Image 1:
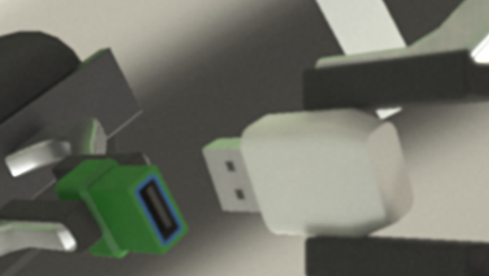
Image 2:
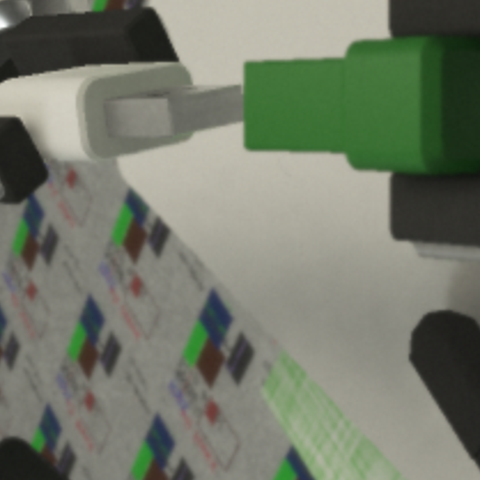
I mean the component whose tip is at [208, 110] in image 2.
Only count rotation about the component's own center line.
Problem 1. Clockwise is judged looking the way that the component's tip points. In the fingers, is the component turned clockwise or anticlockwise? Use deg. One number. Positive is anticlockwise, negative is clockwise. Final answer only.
25
